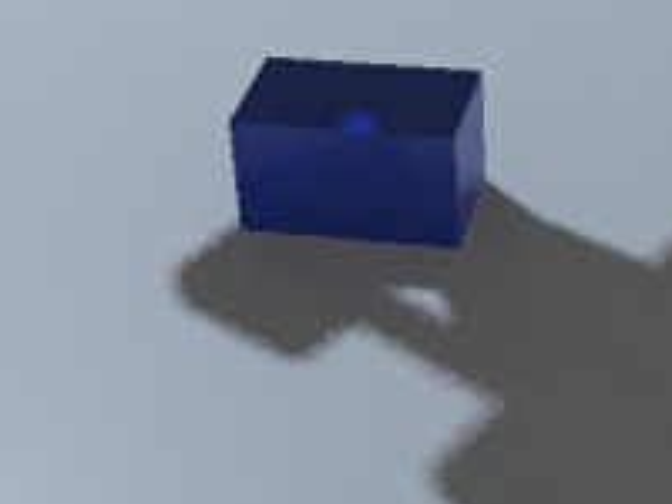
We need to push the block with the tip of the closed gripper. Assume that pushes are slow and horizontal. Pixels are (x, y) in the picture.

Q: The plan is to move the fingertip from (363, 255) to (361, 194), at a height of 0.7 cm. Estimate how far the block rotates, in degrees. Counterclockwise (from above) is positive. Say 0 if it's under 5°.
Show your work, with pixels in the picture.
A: In the picture, it goes mostly up.
The center of mass is at (360, 150). Projected to the push's height, it's at (363, 181).
The push's line passes through the center of mass.
Pushing up, through the center of mass, slides it with almost no turn.
Answer: 0
